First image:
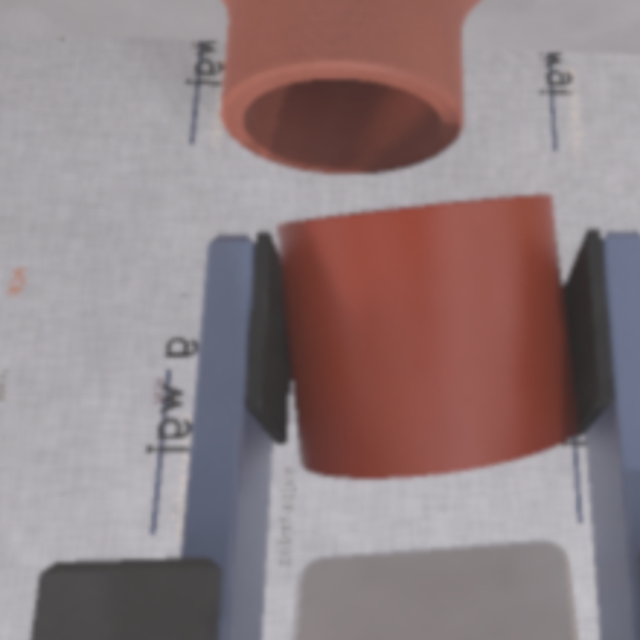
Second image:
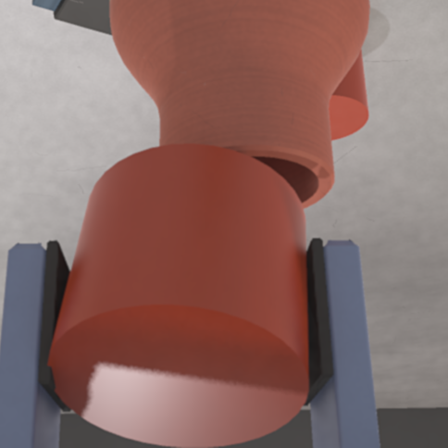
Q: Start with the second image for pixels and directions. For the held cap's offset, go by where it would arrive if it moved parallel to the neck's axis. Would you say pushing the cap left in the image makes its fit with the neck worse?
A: Yes

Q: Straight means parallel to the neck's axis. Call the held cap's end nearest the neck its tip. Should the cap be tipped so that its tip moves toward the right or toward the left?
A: Its tip should move toward the left.

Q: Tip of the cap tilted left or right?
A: Right

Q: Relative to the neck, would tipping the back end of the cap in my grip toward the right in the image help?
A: Yes

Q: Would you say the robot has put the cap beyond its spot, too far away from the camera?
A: No

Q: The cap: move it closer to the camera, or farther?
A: Farther

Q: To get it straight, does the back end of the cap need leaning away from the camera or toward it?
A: Away from the camera

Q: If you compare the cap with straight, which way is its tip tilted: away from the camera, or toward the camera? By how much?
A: Away from the camera, 21.4 degrees

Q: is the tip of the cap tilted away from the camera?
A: yes
